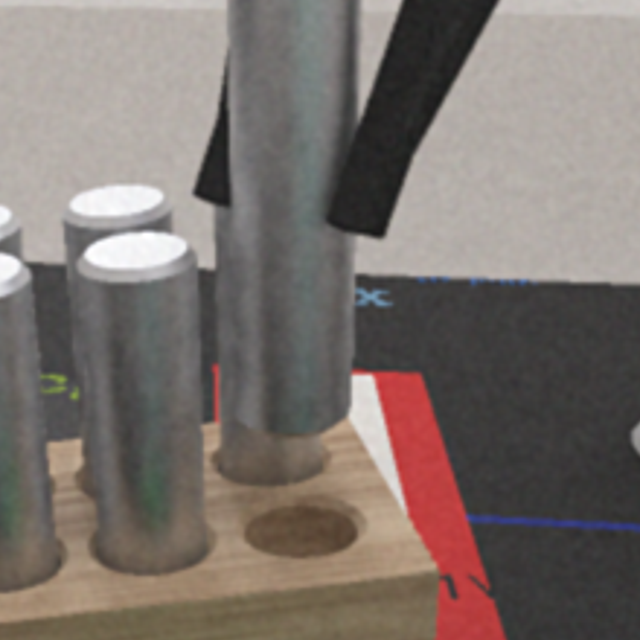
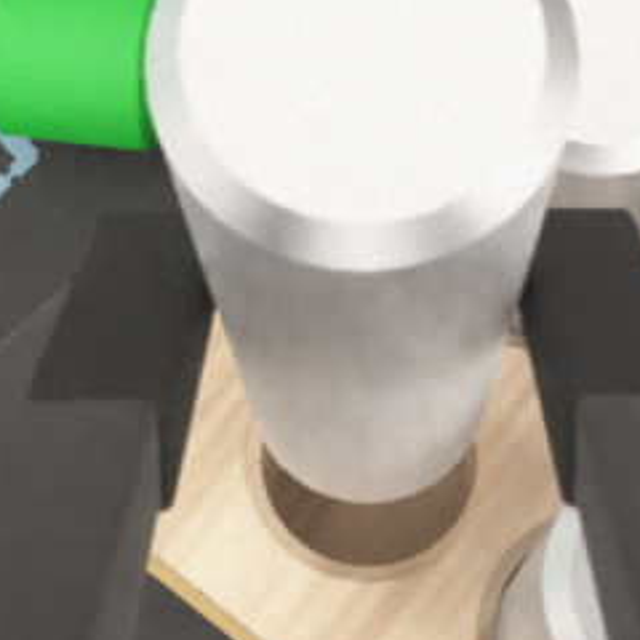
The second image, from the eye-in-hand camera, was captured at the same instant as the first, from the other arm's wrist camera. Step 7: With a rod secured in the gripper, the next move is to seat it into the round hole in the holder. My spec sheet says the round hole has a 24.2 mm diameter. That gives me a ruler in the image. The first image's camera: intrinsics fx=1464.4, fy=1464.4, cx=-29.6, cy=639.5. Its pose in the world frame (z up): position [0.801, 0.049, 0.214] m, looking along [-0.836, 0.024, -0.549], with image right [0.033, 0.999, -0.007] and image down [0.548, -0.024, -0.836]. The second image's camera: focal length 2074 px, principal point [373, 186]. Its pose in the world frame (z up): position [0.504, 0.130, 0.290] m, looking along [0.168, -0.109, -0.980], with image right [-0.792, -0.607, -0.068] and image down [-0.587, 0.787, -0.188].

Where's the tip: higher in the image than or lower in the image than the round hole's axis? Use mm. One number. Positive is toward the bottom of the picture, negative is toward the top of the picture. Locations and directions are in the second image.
-2.7

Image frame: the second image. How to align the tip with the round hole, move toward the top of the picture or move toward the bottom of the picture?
down

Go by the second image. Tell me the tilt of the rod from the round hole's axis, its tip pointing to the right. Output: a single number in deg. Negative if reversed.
0

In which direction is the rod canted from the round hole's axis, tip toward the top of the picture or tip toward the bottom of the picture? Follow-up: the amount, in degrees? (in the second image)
0 deg

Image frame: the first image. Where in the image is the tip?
[292, 417]

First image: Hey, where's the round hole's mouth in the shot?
[300, 524]

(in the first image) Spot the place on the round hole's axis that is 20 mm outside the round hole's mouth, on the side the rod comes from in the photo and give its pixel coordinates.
[301, 441]

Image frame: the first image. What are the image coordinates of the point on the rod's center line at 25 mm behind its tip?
[293, 301]

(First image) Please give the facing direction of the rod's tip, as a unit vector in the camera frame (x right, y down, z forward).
[0.12, 0.83, 0.55]

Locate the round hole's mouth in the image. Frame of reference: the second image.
[369, 454]

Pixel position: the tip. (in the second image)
[368, 387]

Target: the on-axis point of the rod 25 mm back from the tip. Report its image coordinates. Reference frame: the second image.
[367, 335]

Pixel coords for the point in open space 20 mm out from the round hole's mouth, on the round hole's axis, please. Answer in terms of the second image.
[368, 425]

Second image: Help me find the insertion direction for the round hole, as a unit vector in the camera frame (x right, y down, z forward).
[0.00, 0.27, 0.96]

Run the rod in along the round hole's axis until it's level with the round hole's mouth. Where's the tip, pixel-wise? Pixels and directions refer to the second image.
[369, 430]

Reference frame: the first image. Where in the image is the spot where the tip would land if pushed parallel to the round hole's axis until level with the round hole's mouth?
[292, 529]
